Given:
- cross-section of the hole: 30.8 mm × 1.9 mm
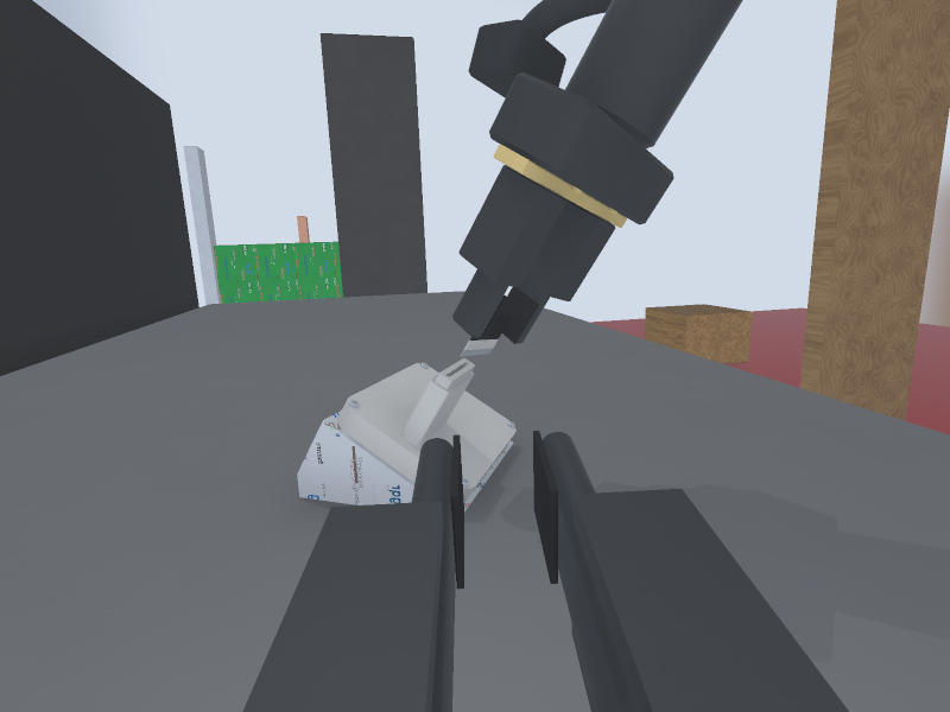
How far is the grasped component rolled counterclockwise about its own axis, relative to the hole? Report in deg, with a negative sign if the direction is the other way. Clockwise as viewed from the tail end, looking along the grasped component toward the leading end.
-14
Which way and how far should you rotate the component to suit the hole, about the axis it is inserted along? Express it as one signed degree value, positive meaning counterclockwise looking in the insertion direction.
+14°
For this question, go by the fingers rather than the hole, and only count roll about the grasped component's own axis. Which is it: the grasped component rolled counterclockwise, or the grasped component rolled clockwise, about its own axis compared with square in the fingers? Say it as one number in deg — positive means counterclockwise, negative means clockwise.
12
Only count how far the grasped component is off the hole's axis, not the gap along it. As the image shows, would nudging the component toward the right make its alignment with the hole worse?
Yes
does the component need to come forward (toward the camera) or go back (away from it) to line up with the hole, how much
forward, 6.7 mm
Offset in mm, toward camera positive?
-6.7 mm
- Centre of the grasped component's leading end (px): [475, 354]
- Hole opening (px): [458, 368]
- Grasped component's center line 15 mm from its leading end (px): [489, 331]
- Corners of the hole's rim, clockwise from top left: [446, 374], [466, 361], [469, 363], [449, 376]
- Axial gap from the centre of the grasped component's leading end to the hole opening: 9.2 mm
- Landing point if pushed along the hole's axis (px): [467, 368]
